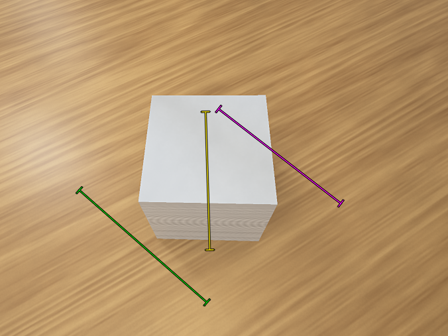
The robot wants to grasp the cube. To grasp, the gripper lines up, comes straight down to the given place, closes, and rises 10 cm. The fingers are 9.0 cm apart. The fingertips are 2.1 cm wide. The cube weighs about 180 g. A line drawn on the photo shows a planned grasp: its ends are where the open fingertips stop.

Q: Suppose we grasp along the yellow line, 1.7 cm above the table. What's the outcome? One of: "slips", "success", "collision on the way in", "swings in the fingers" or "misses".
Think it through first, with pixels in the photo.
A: Open fingertips: (209, 249) and (205, 111)
Way in: clear.
The fingers overlap it by 4.2 cm from their tips.
Width at the pads: 5.8 cm
Once gripped, the pads press on it head-on.
Weight: about 180 g
Center of mass: (207, 171), 0.1 cm horizontally from the middle of where it's gripped
The pads can hold that.
Answer: success
